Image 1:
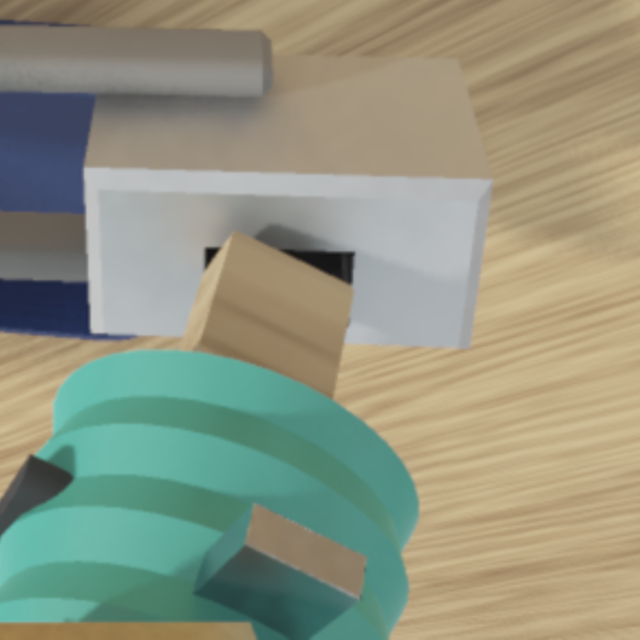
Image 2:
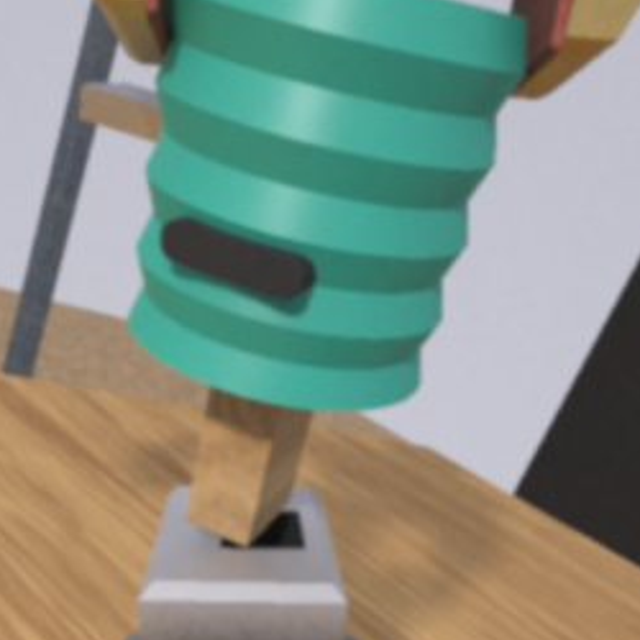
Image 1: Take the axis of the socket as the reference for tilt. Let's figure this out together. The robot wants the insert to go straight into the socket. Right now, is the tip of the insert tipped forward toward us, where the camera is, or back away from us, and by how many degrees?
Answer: Forward toward us, 10 degrees.
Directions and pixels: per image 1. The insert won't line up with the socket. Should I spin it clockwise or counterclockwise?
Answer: Spin it 23° counterclockwise.
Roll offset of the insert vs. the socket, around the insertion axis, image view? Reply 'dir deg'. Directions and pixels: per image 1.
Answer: cw 23
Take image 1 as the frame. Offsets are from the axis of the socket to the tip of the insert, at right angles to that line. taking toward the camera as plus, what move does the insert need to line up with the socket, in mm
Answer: -2.9 mm
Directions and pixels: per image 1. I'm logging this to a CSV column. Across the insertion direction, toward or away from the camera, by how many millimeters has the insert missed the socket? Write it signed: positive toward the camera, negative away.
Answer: 2.9
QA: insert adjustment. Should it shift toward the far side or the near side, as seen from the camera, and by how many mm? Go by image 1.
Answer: Far side, 2.9 mm
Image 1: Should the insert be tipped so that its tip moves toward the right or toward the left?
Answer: Its tip should move toward the left.
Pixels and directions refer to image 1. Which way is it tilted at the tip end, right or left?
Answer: right
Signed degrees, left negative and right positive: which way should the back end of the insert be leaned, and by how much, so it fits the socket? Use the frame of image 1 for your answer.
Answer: +13°
